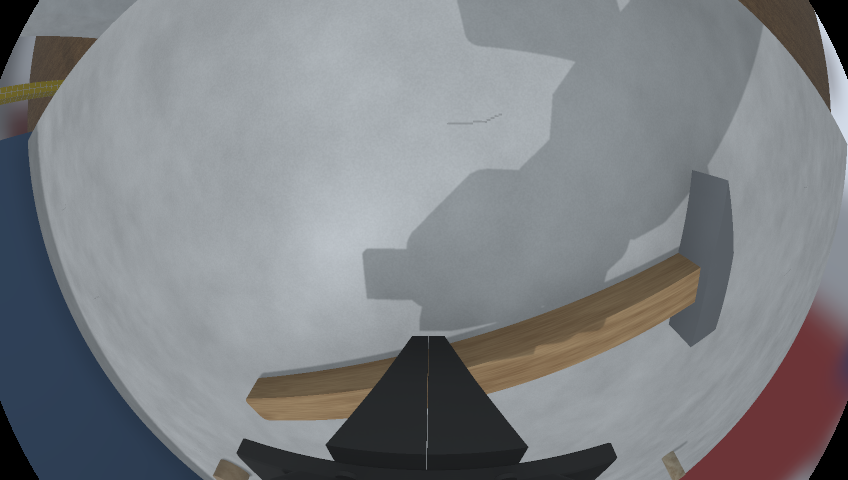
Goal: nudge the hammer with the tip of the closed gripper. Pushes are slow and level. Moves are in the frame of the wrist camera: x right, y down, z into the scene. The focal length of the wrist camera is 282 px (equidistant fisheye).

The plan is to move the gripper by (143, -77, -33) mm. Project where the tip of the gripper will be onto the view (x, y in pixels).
(725, 163)

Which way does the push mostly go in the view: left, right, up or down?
right

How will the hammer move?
It slides, and turns clockwise by about 25° (seen from above).
